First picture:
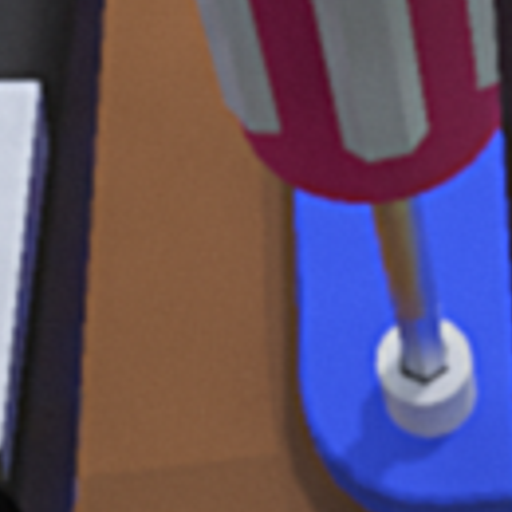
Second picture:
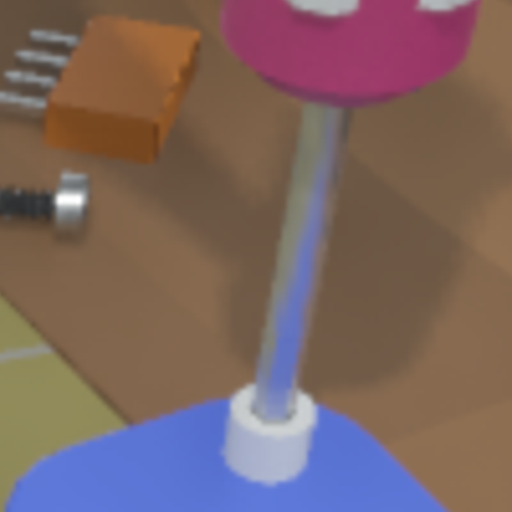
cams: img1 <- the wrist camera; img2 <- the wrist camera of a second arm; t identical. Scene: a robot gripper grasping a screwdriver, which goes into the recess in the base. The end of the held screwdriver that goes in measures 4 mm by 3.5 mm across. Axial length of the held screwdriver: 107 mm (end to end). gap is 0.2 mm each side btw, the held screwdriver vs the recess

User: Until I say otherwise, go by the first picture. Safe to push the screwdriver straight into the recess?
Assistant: Yes. It's lined up and straight, so push it straight in.
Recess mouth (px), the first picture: (423, 359)
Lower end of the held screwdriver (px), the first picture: (425, 357)
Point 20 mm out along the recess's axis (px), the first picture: (398, 233)
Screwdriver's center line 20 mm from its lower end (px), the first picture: (401, 231)
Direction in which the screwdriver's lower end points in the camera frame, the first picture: [0.13, 0.70, 0.70]
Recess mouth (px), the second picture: (273, 409)
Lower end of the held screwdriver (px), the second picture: (272, 409)
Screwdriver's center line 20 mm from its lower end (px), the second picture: (305, 233)
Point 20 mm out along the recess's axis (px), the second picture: (306, 234)
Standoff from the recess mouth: 0.2 mm
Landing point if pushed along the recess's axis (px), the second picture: (272, 410)
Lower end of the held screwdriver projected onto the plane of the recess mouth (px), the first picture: (425, 358)
